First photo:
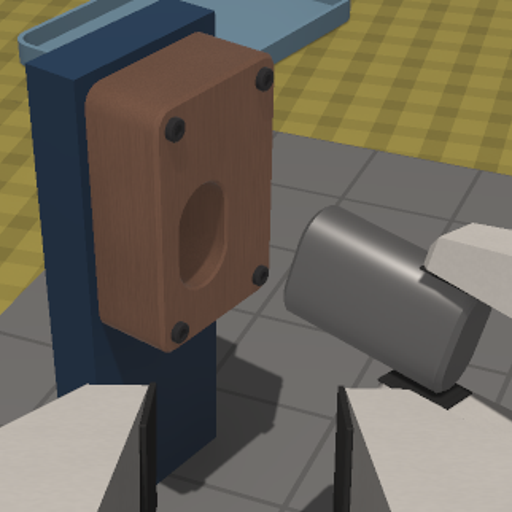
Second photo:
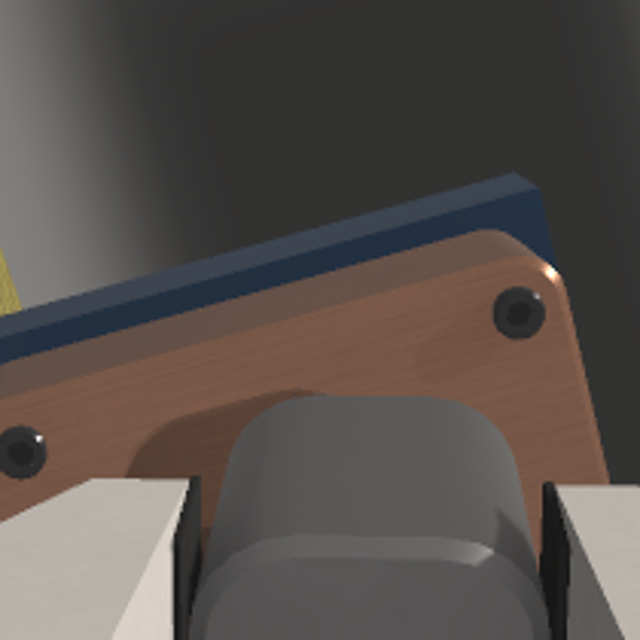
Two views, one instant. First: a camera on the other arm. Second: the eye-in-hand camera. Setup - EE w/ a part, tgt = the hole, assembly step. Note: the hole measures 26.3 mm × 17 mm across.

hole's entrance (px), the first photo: (203,236)
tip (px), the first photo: (308,256)
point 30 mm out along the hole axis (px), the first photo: (309,279)
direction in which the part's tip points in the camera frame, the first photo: [-0.78, -0.48, 0.40]
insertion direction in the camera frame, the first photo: [-0.78, -0.39, 0.49]
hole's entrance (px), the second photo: (248,487)
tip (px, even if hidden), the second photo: (371,480)
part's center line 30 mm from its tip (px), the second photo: (369,602)
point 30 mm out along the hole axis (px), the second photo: (269,574)
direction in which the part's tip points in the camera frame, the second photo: [0.04, -0.33, 0.94]
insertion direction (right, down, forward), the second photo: [-0.09, -0.29, 0.95]
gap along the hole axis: 34 mm
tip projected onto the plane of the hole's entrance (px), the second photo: (332,395)
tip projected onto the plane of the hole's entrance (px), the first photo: (183,207)
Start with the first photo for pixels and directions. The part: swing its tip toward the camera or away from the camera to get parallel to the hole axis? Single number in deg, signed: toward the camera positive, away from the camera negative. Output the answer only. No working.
-5
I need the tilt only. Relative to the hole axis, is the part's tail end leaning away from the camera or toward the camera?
away
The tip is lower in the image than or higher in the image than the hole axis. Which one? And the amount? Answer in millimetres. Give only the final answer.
higher, 4 mm
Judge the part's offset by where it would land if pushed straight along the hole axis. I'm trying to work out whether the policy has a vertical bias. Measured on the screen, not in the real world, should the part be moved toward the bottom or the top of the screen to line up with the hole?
Bottom
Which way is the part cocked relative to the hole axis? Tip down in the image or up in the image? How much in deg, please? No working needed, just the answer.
up, 6°
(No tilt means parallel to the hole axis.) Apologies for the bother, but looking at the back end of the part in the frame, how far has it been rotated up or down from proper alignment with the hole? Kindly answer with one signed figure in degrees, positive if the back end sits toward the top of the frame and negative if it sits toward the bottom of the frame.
-6°
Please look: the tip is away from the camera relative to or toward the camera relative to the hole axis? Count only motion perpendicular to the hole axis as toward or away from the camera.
toward
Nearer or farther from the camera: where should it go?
farther
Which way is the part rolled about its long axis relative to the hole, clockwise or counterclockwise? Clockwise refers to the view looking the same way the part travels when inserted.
clockwise
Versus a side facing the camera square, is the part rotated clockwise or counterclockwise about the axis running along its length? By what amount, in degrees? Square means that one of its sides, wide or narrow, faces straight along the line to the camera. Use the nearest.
counterclockwise, 24°
